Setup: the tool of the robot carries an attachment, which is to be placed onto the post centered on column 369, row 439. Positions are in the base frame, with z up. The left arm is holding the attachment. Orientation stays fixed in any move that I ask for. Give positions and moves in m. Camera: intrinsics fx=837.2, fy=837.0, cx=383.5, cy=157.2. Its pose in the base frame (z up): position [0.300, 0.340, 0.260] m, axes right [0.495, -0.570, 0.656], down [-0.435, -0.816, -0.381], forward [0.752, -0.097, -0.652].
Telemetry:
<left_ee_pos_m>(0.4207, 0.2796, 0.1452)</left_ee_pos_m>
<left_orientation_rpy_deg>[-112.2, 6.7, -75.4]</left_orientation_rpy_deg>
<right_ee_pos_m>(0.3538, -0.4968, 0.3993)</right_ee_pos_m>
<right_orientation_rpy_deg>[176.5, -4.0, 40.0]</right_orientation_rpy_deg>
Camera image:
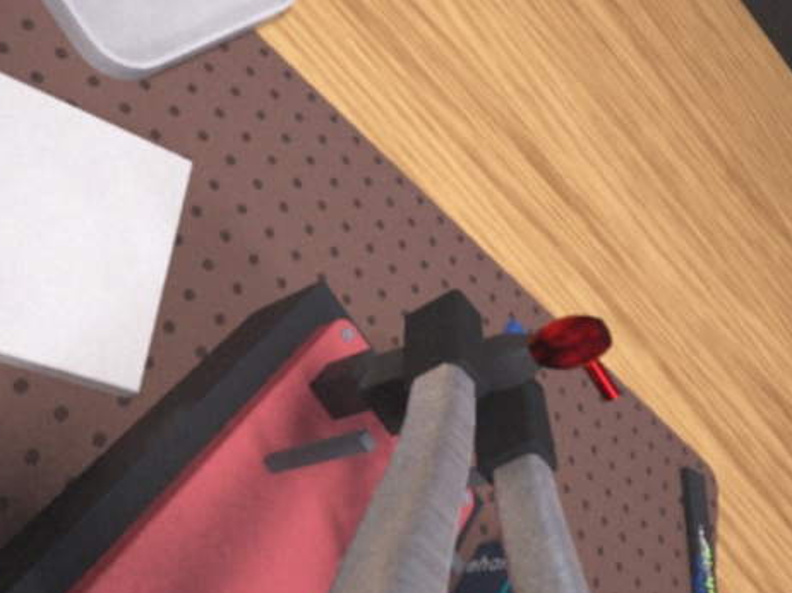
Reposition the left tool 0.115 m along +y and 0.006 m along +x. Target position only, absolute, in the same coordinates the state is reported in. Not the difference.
(0.4267, 0.3946, 0.1452)
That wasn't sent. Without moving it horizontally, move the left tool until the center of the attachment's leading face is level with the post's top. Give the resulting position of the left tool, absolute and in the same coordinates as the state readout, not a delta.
(0.4207, 0.2796, 0.1199)
